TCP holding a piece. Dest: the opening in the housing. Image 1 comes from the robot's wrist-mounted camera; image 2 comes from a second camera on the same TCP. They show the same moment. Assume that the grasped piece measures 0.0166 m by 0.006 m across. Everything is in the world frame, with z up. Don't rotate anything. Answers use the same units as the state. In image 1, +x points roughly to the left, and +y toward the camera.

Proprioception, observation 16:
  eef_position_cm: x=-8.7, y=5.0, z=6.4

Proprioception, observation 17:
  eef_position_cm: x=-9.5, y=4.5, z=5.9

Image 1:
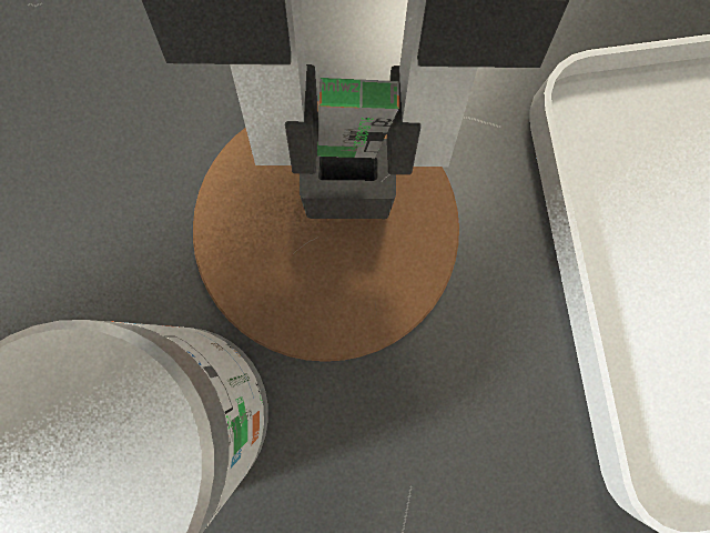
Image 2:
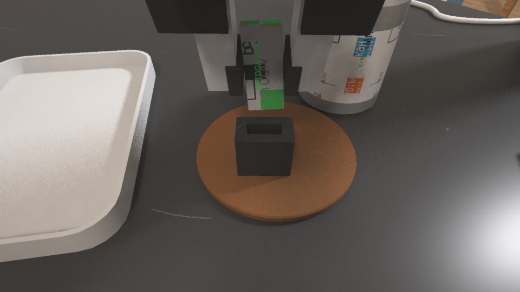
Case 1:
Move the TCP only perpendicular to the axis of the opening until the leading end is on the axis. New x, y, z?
x=-9.5, y=4.6, z=5.9

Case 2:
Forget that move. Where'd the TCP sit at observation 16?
x=-8.7, y=5.0, z=6.4

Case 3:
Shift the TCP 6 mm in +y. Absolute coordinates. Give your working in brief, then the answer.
Now at x=-9.5, y=4.5, z=5.9
Move by x=0.0, y=0.6, z=0.0
x: -9.5 + 0.0 = -9.5
y: 4.5 + 0.6 = 5.1
z: 5.9 + 0.0 = 5.9
Answer: x=-9.5, y=5.1, z=5.9
